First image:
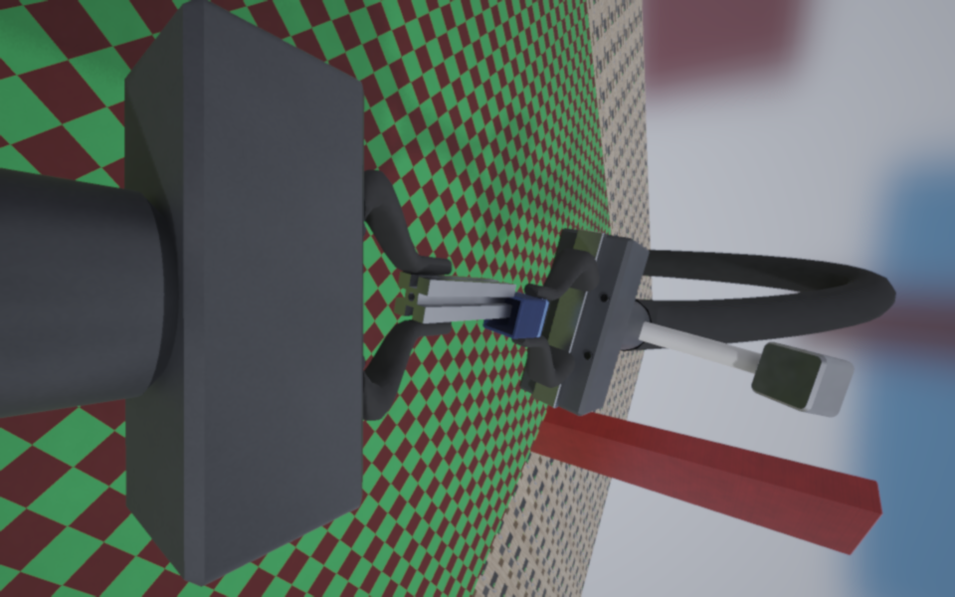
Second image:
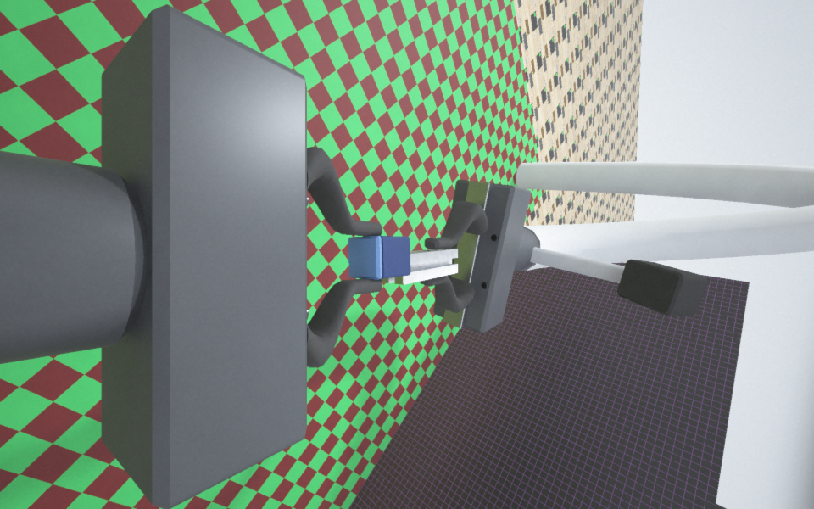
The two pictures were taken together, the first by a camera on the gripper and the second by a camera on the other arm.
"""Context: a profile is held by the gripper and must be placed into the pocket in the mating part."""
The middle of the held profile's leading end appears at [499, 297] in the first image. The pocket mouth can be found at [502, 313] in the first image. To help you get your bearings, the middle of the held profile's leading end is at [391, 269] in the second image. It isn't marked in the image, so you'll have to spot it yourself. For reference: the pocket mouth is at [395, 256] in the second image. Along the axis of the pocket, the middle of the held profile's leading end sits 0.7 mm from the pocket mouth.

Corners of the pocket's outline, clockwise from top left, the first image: [492, 292], [521, 300], [512, 335], [484, 325]
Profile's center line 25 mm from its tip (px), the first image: [465, 297]
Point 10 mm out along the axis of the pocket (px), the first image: [489, 313]
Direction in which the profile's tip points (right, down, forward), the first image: [0.62, -0.01, 0.79]
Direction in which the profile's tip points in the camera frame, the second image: [-0.63, 0.07, -0.77]
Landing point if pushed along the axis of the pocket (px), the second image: [390, 269]
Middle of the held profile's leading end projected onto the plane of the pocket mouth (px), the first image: [500, 297]
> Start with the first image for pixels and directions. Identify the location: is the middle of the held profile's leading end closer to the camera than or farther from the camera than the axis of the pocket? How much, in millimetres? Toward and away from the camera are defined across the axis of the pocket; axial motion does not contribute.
1.7 mm farther
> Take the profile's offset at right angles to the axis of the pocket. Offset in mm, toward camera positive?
-1.7 mm
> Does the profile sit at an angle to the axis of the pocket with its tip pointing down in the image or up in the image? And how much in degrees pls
3° up
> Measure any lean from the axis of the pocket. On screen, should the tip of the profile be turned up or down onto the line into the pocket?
down
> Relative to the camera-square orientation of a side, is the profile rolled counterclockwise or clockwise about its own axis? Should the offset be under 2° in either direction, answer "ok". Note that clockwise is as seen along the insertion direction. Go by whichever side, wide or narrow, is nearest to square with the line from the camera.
Clockwise
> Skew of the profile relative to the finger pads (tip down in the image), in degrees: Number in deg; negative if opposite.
0
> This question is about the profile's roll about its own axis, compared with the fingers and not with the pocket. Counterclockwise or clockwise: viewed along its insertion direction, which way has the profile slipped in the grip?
It has slipped clockwise in the grip.
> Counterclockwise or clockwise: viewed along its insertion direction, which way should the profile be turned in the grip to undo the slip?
It should be turned counterclockwise in the grip.
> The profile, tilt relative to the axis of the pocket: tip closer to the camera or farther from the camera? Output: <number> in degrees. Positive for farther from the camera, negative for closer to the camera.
1
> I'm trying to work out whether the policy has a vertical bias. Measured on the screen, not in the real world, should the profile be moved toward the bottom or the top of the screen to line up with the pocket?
Bottom
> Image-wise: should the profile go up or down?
Down
